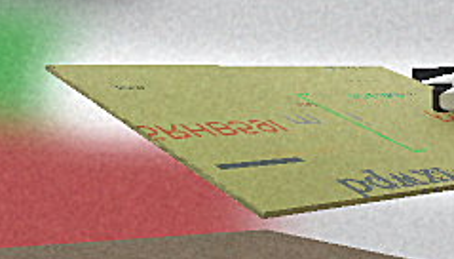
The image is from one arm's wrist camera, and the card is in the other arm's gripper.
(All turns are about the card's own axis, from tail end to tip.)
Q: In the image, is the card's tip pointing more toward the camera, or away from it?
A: toward
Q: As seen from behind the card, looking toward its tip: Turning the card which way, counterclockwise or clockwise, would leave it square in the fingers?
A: clockwise
